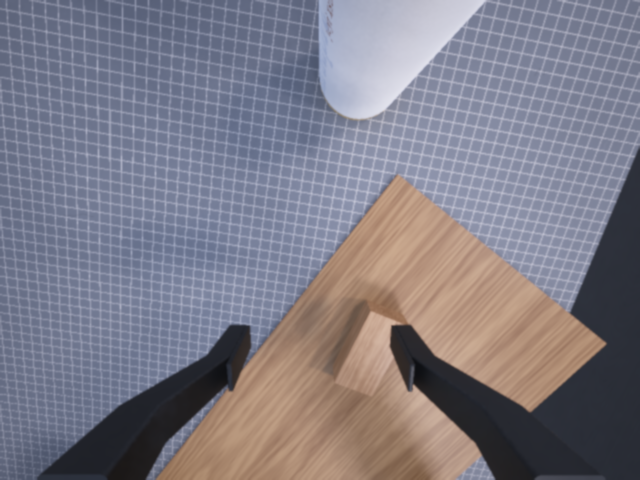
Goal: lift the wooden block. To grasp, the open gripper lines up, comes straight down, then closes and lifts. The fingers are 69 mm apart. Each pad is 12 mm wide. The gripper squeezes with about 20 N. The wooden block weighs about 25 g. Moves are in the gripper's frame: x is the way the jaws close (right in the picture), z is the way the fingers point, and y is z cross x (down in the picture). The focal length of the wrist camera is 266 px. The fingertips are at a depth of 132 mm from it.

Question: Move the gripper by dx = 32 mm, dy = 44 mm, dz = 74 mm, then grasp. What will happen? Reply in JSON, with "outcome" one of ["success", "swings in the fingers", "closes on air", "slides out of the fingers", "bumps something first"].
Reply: {"outcome": "success"}
